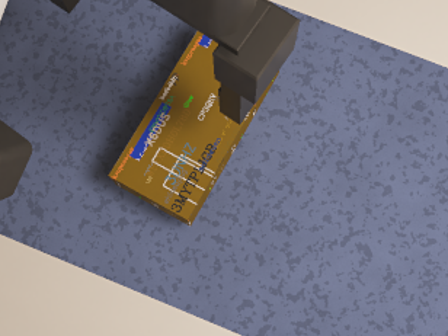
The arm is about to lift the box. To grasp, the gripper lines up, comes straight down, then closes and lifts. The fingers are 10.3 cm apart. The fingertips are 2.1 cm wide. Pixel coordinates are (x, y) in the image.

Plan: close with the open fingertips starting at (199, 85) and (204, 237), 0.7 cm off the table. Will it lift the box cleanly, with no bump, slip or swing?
No
